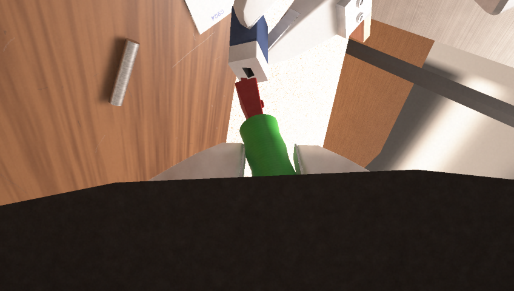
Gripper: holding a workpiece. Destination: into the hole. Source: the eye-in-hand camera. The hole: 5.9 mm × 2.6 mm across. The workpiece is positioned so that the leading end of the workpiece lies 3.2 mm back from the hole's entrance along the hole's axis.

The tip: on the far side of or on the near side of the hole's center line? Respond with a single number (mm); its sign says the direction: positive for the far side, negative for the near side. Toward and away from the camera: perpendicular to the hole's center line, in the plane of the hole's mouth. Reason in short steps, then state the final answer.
Tip at [244, 82], hole at [248, 72]
Gap along the axis ≈ 3.2 mm
Pushed straight in, it lands at [245, 74]
Its miss has a component of 1.9 px to the far side
Scale that way ≈ 1.88 px/mm
Offset = 1.9 / 1.88 = 1.0 mm
So: 1.0
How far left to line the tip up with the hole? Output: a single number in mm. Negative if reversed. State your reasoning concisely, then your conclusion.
Tip at [244, 82], hole at [248, 72]
Gap along the axis ≈ 3.2 mm
Pushed straight in, it lands at [245, 74]
Its miss has a component of 3.8 px left
Scale that way ≈ 3.12 px/mm
Offset = 3.8 / 3.12 = 1.2 mm
So: -1.2
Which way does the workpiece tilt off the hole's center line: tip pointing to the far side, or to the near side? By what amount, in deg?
12° to the far side
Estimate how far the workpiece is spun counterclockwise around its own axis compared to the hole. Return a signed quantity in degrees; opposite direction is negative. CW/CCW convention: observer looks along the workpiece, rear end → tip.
-13
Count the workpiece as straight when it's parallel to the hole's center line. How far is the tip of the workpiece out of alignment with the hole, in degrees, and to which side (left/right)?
14 degrees, left
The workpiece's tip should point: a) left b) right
b
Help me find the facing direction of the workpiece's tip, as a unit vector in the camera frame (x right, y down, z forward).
[-0.25, -0.82, 0.52]
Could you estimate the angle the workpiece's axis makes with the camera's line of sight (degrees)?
46
